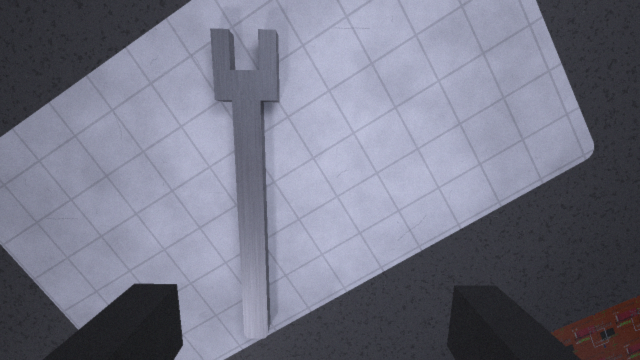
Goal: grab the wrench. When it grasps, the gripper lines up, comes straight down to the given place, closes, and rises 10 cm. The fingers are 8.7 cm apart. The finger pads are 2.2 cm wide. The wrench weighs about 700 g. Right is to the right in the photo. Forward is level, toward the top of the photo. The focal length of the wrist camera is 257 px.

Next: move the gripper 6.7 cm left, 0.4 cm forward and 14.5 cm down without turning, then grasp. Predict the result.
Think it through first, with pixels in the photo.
Open fingertips: [191, 193] and [291, 194]
Their height above the table: 0.5 cm
Way in: clear.
The fingers overlap it by 0.9 cm from their tips.
Width at the pads: 2.2 cm
Once gripped, the pads press on it head-on.
Weight: about 700 g
Center of mass: [251, 185], 0.8 cm horizontally from the middle of where it's gripped
The pads can hold that.
Answer: It's held firmly, and lifts cleanly.
